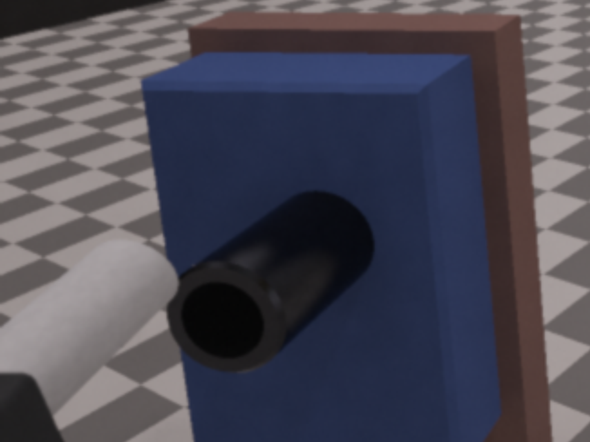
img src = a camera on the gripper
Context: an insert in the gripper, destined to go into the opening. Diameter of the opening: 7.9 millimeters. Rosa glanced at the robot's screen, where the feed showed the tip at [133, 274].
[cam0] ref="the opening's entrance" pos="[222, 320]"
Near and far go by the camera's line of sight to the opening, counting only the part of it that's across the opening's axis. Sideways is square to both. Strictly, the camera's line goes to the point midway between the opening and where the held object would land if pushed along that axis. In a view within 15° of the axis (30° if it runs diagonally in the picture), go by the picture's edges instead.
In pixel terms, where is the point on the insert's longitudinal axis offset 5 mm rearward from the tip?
[78, 324]
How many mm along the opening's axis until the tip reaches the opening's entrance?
9.3 mm
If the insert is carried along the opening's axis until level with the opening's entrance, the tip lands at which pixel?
[226, 212]
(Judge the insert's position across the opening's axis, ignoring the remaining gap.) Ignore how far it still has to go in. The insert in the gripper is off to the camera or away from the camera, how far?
To the camera, 7.8 mm.
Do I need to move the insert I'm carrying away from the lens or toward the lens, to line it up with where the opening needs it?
I need to move it away from the lens.
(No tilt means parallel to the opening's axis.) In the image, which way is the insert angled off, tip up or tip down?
Tip up
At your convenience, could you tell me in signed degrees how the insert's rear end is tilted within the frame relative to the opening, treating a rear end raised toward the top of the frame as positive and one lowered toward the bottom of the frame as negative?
-10°
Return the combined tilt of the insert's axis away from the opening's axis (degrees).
11°
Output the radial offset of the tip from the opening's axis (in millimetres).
11.0 mm
